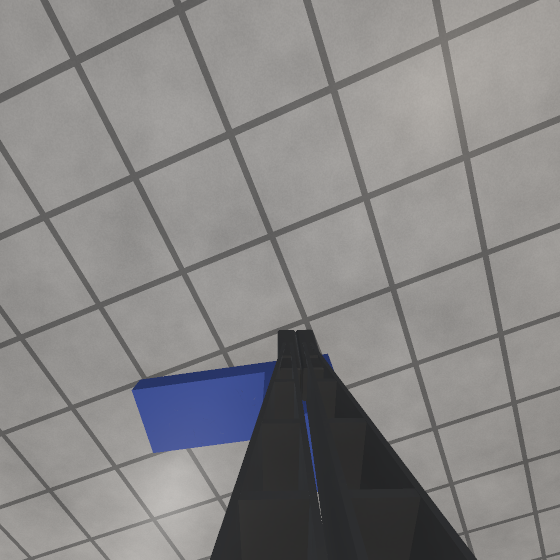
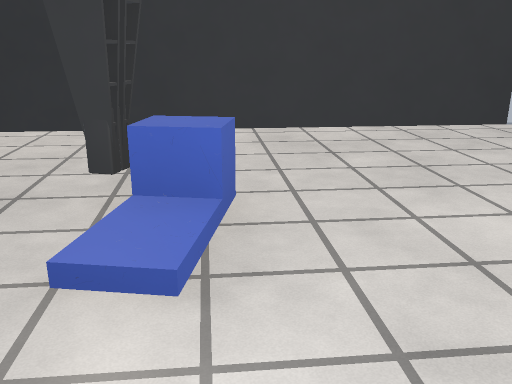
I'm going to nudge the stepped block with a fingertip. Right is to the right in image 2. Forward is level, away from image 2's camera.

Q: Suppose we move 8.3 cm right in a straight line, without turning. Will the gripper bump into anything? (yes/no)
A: yes
